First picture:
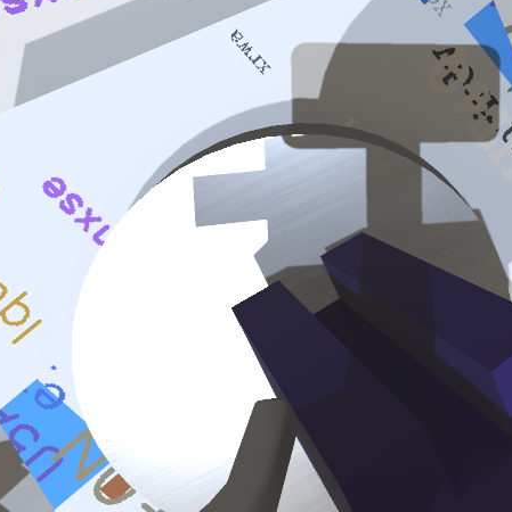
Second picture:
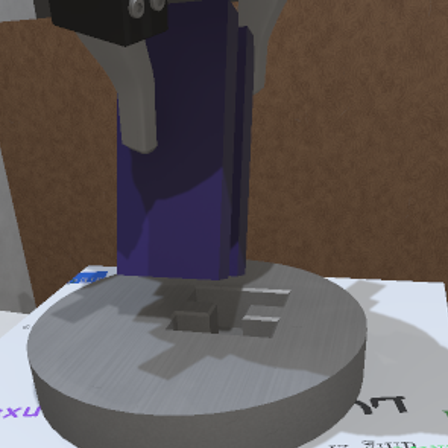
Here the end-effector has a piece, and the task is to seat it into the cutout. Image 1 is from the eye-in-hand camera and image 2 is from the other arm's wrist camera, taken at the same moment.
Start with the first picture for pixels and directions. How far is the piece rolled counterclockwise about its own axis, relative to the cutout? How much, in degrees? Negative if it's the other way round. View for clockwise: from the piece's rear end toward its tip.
-1
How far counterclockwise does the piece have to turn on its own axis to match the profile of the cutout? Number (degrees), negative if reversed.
1
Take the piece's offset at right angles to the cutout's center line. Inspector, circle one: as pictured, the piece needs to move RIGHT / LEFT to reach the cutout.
Right
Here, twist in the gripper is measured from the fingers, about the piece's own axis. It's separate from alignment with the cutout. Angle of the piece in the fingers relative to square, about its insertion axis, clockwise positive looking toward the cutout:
-25°
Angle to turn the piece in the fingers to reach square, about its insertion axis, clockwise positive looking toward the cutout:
+25°
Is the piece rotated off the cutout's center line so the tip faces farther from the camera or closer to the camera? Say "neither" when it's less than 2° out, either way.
farther
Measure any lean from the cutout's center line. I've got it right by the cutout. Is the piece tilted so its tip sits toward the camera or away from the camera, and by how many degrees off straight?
Tip away from the camera, 8°
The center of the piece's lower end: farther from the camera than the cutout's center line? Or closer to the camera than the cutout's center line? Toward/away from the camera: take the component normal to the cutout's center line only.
closer
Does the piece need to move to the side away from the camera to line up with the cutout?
Yes
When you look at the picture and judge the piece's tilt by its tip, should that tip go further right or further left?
The tip should go further right.
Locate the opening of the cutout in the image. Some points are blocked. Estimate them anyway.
(350, 360)
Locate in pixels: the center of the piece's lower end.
(328, 329)
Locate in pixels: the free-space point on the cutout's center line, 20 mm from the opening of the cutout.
(352, 400)
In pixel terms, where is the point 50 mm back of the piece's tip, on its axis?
(406, 406)
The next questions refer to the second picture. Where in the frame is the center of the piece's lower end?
(184, 274)
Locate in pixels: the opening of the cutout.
(229, 308)
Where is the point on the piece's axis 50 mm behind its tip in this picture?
(187, 132)
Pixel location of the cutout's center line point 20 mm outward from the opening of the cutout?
(226, 257)
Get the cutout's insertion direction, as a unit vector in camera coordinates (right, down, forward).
[0.06, 0.87, 0.49]
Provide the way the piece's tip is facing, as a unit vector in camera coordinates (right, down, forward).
[-0.03, 0.98, 0.19]
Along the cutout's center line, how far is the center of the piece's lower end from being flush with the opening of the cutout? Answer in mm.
12.2 mm
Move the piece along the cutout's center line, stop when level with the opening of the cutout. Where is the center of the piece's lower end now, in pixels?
(187, 304)
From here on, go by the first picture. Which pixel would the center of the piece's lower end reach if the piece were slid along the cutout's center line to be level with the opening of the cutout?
(329, 309)
